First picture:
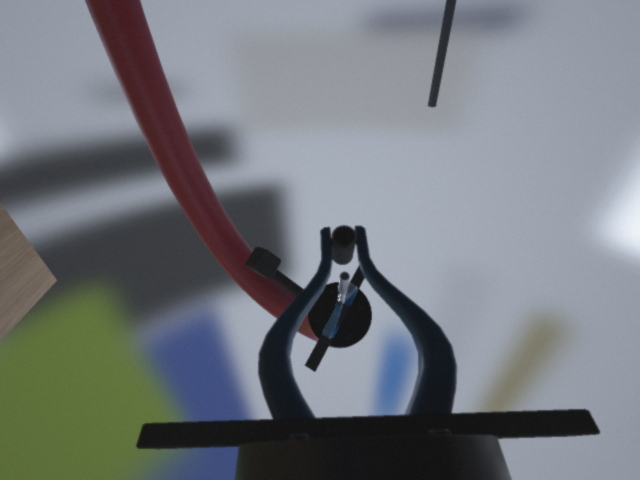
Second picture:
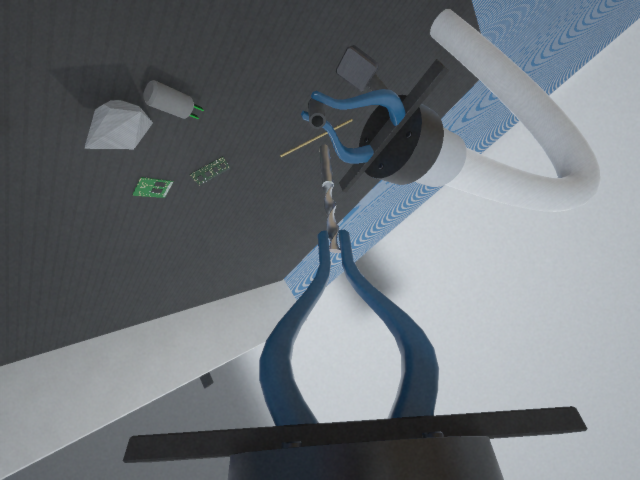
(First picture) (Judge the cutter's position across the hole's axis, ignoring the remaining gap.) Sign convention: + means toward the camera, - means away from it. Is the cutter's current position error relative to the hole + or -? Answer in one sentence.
The error is +.

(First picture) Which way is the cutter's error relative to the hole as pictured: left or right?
Right

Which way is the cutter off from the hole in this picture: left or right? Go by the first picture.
right

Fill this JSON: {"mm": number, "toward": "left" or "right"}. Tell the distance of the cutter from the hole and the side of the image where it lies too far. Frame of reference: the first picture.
{"mm": 3.0, "toward": "right"}
